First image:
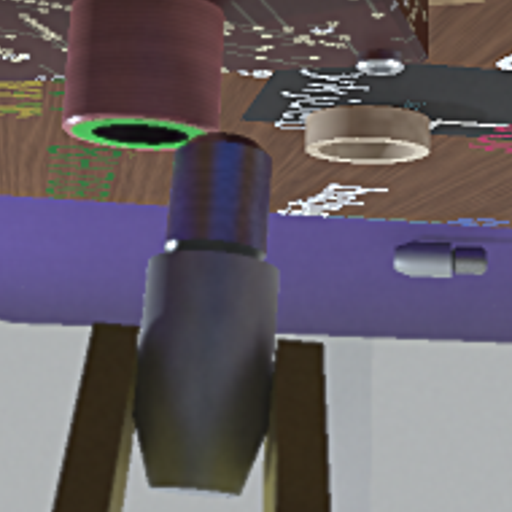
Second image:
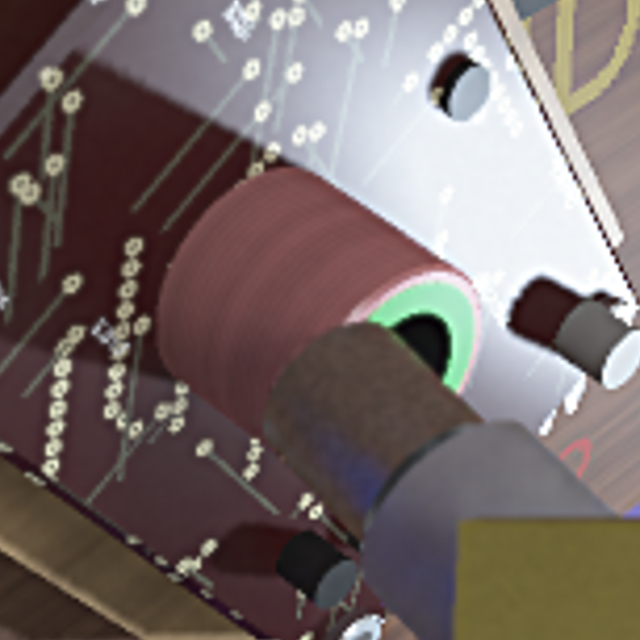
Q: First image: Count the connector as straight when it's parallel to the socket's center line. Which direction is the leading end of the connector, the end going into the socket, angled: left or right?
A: right

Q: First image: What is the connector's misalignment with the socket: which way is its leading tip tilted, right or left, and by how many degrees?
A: Right, 3 degrees

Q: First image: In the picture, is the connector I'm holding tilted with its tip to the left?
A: No

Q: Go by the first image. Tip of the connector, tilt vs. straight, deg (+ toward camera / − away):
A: -7°

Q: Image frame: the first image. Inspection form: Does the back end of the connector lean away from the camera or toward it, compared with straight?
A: The back end leans 7° toward the camera.

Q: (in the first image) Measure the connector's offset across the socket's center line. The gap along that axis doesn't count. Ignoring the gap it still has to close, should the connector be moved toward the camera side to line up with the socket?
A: No

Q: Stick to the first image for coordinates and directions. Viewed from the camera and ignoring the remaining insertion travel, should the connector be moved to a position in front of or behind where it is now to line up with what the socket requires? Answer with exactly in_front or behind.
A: behind

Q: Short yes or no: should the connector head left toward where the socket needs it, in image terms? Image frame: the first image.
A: Yes

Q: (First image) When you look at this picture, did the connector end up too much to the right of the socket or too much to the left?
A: right
